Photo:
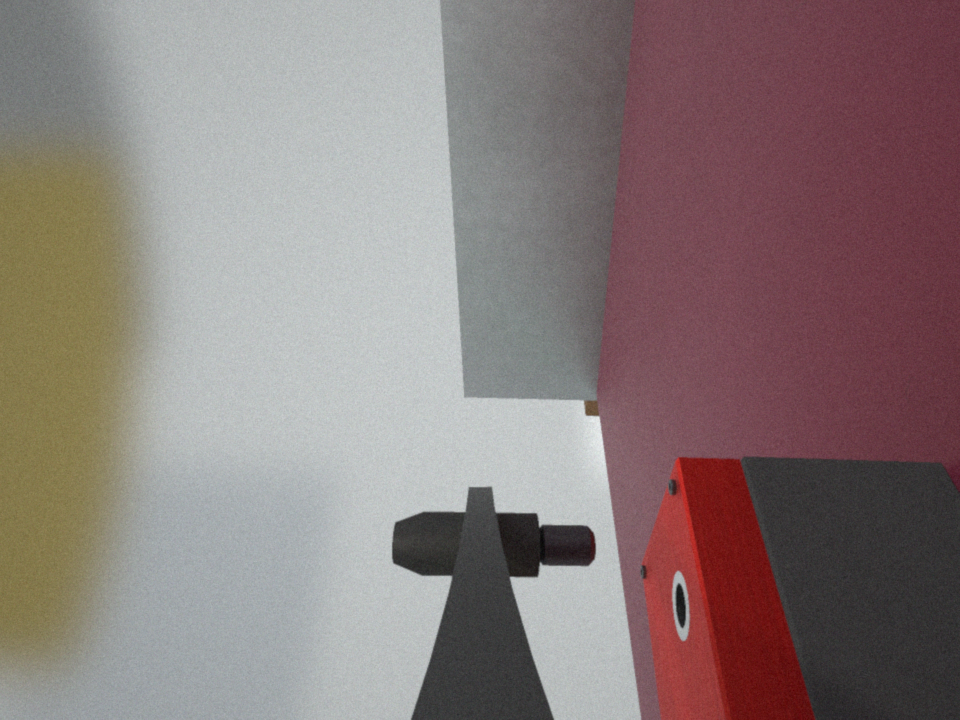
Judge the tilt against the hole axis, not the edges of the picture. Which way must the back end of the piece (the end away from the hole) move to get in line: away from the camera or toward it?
Away from the camera
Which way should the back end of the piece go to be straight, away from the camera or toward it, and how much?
Away from the camera, 5.0 degrees.
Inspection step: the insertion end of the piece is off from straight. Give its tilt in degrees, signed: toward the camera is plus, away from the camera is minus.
-5.0°
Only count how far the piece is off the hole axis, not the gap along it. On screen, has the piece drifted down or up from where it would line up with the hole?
Up
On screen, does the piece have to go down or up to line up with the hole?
Down
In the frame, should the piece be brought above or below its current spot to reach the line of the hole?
Below
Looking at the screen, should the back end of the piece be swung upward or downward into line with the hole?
upward
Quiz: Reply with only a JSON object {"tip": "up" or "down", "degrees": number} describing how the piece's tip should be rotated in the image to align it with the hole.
{"tip": "down", "degrees": 1.9}
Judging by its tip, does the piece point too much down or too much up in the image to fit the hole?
up
